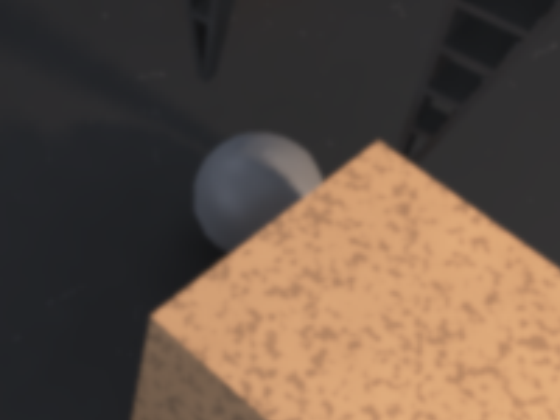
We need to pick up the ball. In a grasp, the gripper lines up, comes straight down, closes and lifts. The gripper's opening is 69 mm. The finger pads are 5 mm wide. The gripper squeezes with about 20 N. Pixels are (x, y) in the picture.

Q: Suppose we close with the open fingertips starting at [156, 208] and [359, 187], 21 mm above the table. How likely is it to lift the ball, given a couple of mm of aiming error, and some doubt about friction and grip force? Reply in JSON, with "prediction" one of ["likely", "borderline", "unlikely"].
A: {"prediction": "likely"}
